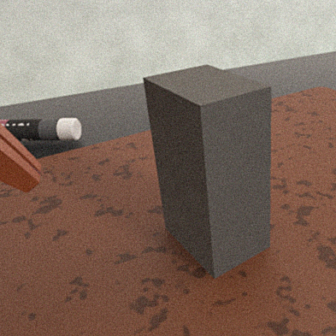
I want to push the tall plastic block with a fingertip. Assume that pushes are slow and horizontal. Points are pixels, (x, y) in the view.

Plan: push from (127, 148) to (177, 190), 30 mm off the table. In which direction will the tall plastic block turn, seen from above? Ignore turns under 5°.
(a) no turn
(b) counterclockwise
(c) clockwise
b
